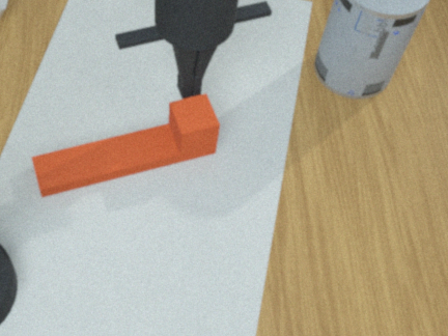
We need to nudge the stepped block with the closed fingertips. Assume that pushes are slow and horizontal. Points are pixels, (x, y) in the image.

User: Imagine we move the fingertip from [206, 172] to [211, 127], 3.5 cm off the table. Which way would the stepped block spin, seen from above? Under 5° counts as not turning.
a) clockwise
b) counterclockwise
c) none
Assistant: b
